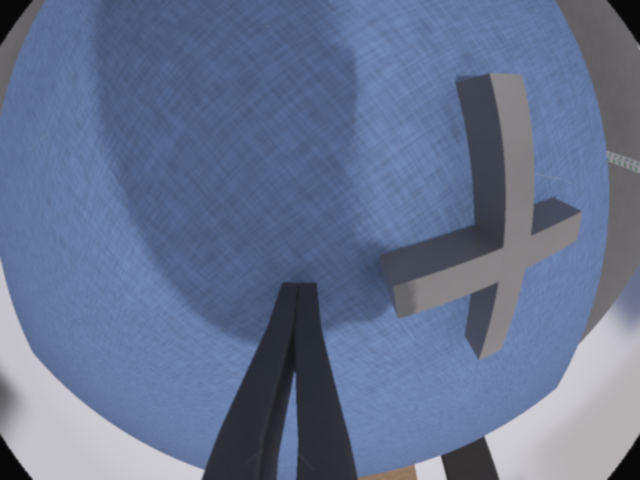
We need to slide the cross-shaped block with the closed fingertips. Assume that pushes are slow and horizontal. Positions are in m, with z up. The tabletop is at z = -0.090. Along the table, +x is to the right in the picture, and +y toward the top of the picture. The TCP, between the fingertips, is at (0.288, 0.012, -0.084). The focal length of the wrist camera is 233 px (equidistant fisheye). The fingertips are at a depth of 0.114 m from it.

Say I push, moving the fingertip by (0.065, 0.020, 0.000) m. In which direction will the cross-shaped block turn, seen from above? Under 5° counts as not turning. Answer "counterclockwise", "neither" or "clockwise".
neither
